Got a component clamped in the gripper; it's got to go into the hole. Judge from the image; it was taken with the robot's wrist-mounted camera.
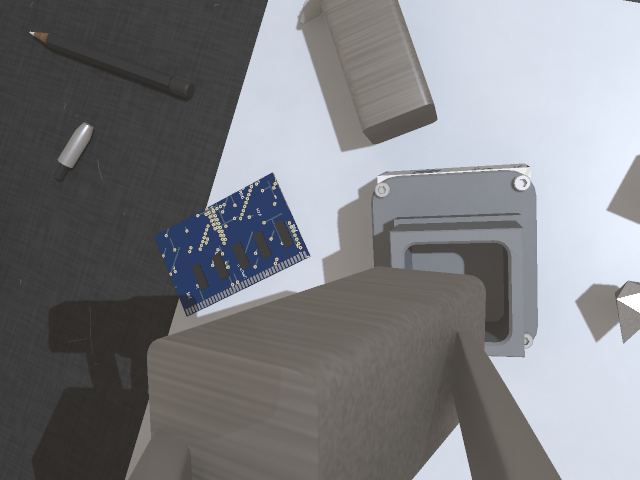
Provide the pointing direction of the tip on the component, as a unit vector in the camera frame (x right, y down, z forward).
[0.55, -0.11, 0.83]
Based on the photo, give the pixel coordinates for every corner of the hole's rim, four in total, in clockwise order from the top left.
(403, 245), (507, 242), (509, 343), (407, 340)
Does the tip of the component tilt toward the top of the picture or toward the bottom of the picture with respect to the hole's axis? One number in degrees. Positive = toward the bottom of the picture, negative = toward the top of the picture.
0
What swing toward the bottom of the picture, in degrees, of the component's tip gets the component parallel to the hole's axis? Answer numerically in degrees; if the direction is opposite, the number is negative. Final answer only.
0
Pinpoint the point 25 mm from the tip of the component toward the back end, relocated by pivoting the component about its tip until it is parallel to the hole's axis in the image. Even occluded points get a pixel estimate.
(413, 362)
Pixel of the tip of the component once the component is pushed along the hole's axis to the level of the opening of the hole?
(431, 297)
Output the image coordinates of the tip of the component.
(422, 331)
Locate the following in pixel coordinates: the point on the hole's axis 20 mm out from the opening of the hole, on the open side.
(454, 307)
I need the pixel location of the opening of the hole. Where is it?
(455, 293)
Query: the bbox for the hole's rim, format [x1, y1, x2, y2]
[403, 242, 509, 343]
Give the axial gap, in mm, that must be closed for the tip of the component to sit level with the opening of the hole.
Can't tell exactly from nearly end-on: about 29 to 49 mm. A look from the side would help.
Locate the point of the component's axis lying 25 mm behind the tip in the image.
(382, 357)
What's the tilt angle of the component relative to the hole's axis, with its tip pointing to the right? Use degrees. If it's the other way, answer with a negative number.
18
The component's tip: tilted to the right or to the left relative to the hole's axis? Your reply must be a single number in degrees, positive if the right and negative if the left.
18
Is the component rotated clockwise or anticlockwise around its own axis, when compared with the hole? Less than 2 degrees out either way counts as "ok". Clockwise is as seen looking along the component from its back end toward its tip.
Clockwise
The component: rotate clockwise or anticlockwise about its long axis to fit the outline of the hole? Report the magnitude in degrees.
3 degrees anticlockwise
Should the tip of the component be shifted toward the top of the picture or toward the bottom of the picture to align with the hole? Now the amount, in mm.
2 mm up
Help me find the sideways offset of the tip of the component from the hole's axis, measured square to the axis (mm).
9
